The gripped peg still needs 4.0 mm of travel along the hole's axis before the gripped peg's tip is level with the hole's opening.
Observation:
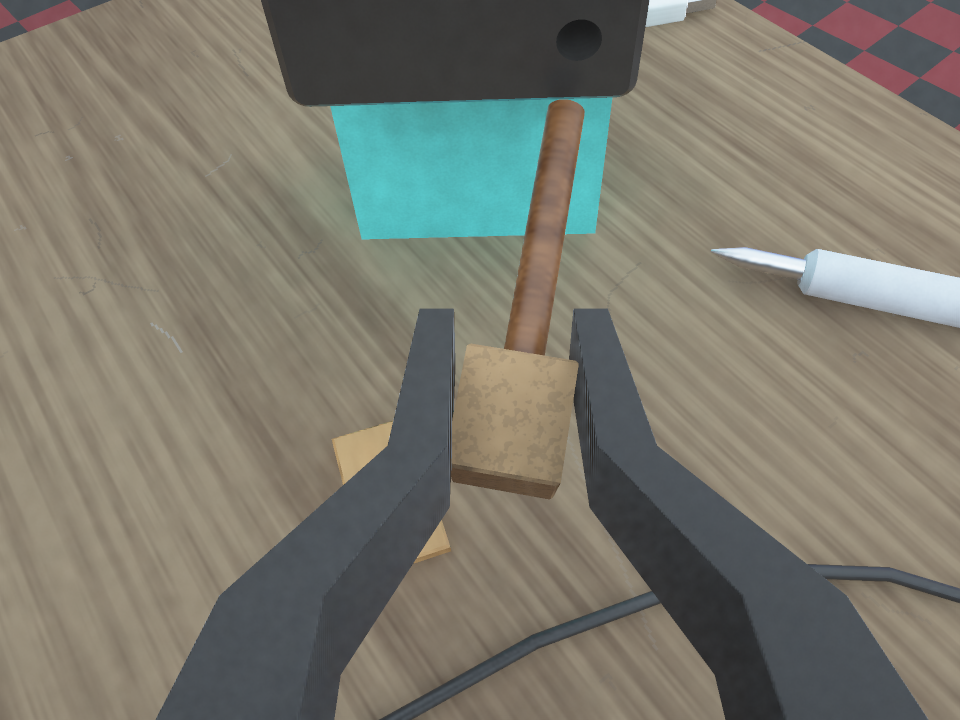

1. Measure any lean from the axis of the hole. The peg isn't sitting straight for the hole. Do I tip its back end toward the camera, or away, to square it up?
Toward

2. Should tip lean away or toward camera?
away

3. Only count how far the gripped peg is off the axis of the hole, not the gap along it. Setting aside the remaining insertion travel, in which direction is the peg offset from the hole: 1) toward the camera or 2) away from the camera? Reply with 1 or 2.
2

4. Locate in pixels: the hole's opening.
(579, 40)

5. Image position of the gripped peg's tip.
(566, 111)

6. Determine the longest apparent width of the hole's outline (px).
47

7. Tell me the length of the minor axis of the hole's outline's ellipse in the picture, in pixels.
40

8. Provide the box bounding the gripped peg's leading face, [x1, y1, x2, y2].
[547, 99, 584, 122]

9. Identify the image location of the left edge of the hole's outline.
(556, 44)

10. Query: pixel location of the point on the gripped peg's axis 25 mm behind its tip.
(543, 241)

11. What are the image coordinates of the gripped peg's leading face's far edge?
(568, 122)

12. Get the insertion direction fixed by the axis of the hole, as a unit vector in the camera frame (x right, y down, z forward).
[0.00, -0.83, 0.56]

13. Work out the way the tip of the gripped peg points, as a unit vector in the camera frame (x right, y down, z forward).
[0.18, -0.94, 0.28]

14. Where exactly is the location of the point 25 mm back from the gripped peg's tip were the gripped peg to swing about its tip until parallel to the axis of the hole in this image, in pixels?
(576, 215)

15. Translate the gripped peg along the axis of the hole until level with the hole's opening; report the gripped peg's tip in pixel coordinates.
(564, 96)
